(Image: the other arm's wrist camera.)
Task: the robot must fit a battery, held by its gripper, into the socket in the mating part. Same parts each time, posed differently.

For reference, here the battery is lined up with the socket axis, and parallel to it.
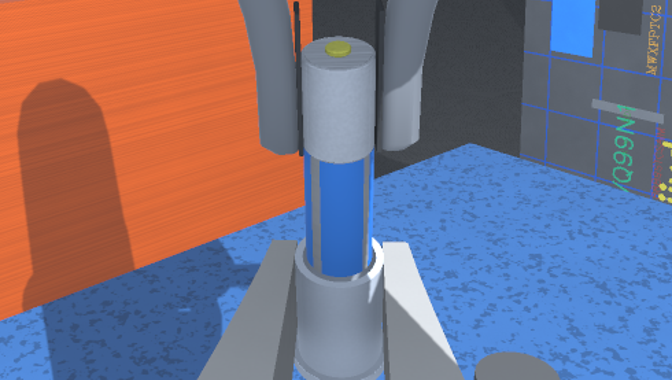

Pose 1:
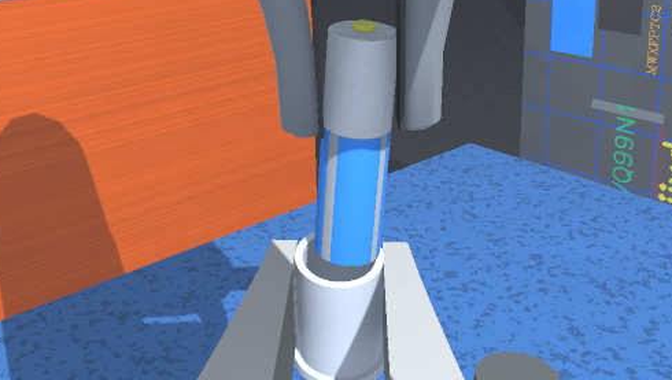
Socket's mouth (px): [339, 255]
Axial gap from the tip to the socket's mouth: 1 mm
